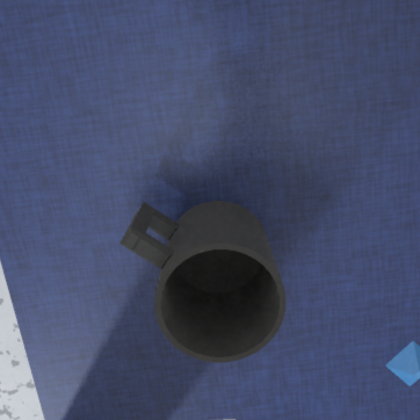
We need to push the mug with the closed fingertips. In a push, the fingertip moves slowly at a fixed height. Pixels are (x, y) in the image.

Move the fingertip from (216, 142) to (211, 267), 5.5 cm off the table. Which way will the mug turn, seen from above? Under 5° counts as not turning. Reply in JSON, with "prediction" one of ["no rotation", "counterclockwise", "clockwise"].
{"prediction": "no rotation"}

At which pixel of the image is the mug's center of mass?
(211, 264)
